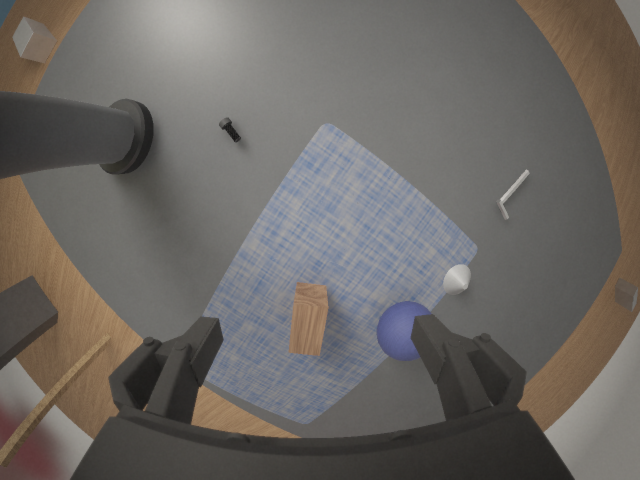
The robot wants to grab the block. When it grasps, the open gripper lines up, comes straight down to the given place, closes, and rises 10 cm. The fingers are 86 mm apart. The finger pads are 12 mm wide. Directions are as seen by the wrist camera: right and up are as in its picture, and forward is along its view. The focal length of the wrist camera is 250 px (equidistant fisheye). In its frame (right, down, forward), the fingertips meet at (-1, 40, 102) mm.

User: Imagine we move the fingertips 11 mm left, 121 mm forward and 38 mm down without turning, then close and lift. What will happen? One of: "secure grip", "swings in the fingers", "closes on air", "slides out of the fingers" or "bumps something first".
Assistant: closes on air

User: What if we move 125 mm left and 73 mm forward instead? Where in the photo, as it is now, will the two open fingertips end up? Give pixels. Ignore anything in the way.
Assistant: (129, 285) and (210, 291)

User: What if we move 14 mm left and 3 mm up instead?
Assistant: (194, 320) and (383, 323)
